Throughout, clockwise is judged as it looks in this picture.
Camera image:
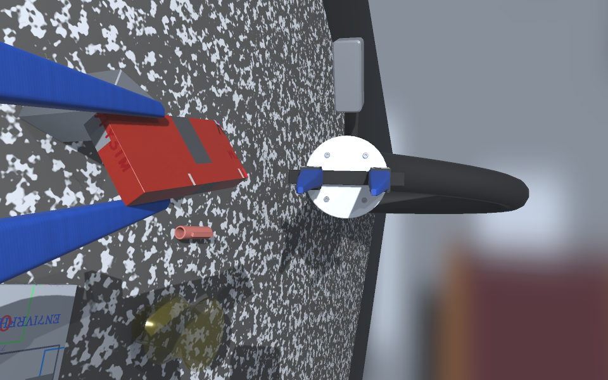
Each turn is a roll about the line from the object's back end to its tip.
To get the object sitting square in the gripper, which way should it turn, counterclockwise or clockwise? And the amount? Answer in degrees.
29 deg clockwise
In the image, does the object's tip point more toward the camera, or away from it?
Away
